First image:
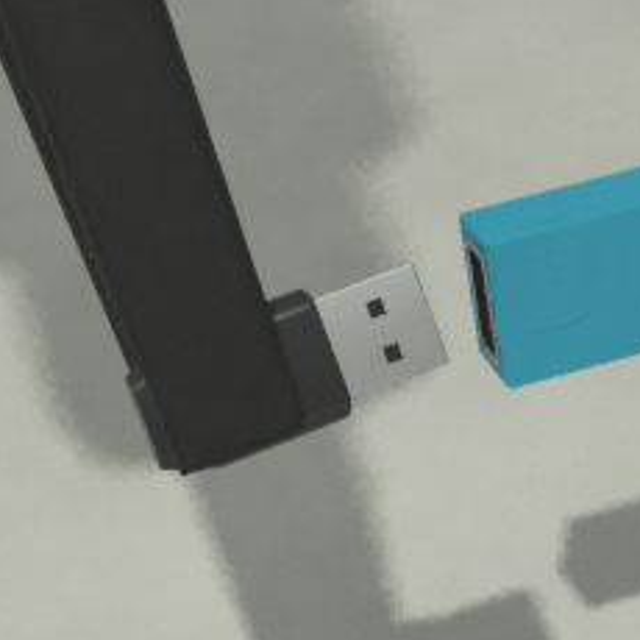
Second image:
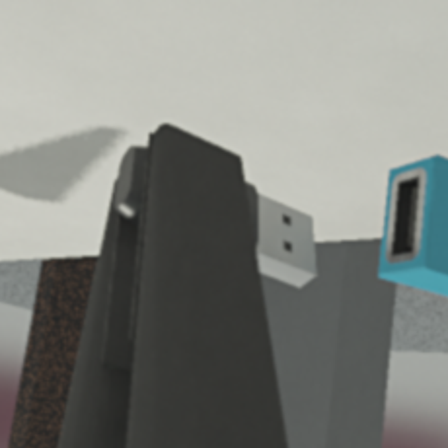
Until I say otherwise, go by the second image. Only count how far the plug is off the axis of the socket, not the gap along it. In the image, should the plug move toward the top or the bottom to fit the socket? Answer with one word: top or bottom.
top
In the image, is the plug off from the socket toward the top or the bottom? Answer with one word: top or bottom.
bottom
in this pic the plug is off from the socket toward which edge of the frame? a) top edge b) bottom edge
b
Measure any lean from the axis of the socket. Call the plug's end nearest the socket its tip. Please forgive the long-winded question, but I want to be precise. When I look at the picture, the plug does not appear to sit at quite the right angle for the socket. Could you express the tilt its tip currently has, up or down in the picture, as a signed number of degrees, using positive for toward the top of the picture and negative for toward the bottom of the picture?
-5.4°
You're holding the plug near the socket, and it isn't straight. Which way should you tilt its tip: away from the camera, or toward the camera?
away
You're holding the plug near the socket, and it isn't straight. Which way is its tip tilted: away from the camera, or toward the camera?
toward
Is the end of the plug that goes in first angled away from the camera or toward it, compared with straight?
toward
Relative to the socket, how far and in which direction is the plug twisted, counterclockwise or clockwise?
It's twisted 23.0° counterclockwise.
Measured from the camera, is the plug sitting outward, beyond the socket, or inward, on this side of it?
Outward
